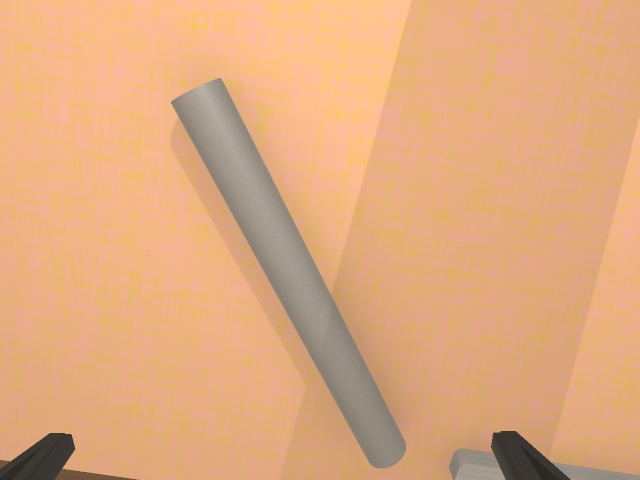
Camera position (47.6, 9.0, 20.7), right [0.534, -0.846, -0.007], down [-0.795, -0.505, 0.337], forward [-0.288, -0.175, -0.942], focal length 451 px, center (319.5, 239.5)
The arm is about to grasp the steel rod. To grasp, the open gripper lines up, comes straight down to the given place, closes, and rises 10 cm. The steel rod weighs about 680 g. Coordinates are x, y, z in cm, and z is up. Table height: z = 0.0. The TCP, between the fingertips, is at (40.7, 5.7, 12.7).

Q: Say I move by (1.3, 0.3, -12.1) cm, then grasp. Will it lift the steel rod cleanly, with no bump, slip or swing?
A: No
